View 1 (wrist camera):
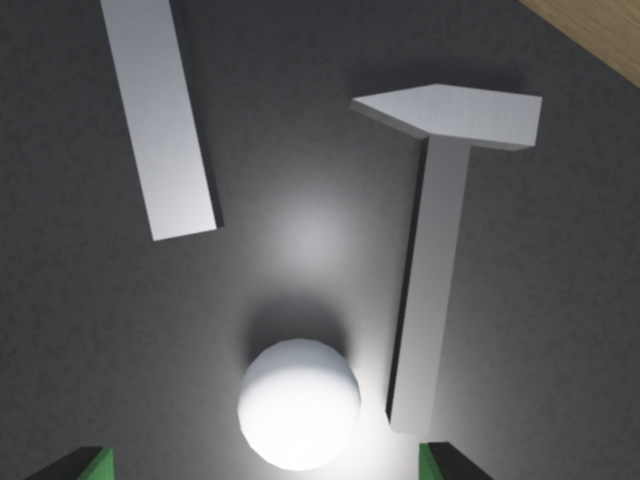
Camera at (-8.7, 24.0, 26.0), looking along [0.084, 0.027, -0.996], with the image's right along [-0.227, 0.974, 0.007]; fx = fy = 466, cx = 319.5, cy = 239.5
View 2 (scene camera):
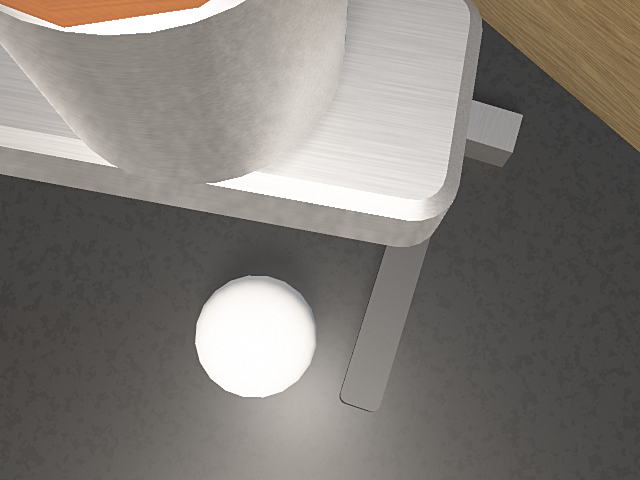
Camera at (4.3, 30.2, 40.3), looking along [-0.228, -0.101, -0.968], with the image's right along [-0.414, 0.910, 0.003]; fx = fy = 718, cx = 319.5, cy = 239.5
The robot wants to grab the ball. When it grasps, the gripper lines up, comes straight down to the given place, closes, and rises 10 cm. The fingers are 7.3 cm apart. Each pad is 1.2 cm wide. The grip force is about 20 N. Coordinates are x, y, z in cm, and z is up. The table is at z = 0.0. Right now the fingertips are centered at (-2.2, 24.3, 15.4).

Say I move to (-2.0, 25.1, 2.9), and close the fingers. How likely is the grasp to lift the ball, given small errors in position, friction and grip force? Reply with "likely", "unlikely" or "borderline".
unlikely
